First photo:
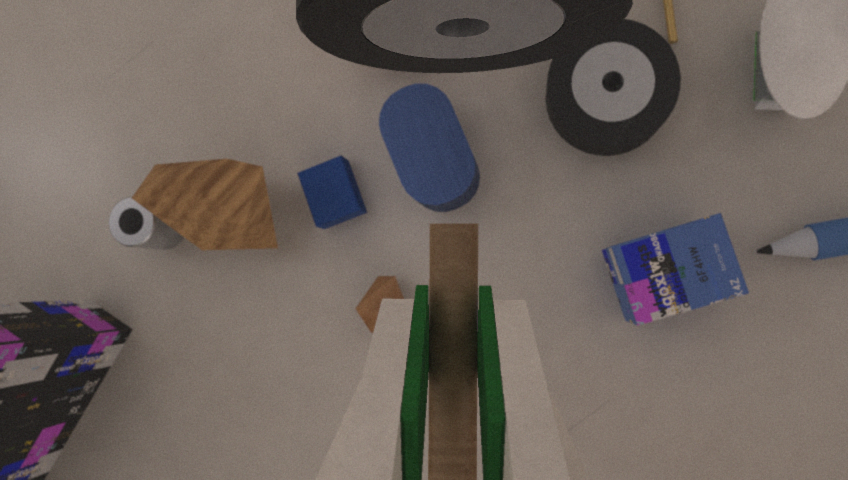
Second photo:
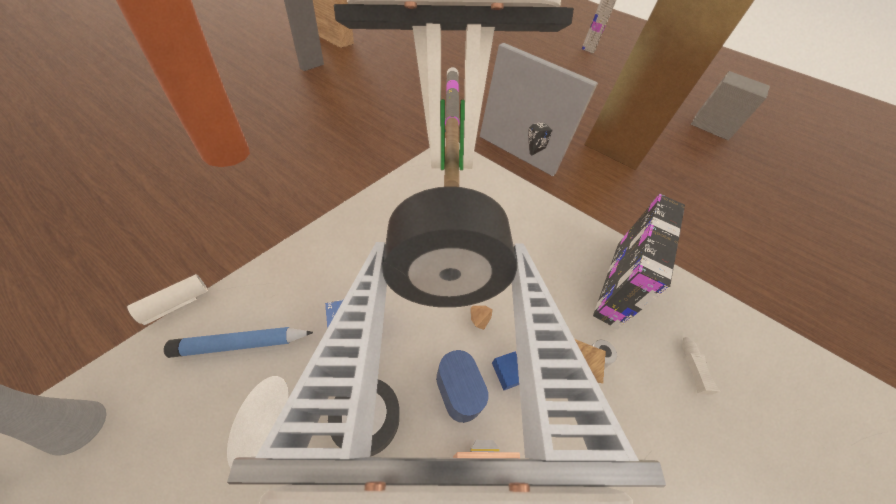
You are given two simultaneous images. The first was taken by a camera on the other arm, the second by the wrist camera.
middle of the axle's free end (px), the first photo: x=454, y=223
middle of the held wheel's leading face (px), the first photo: x=462, y=28
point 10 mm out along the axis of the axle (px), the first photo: x=454, y=158
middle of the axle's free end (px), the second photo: x=451, y=186
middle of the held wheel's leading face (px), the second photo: x=448, y=231
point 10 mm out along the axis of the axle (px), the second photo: x=451, y=200
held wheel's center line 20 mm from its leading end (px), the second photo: x=450, y=270
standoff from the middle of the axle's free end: 30.2 mm
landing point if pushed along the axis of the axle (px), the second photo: x=449, y=187
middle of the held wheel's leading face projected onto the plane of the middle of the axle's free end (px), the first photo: x=461, y=223
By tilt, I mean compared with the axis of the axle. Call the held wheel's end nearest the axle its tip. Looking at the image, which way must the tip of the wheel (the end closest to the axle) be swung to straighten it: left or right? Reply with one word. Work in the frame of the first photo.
left
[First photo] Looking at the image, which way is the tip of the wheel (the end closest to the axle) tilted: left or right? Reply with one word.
right
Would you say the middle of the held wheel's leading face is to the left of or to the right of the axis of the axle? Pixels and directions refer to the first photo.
right
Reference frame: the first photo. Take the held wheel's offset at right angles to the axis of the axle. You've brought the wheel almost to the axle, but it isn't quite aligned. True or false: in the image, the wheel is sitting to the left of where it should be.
False
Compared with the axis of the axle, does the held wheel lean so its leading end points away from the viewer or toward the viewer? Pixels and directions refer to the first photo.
toward
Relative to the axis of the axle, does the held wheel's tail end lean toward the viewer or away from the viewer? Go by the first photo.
away
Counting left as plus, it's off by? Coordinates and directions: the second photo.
1.1 mm
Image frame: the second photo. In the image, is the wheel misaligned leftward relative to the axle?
Yes
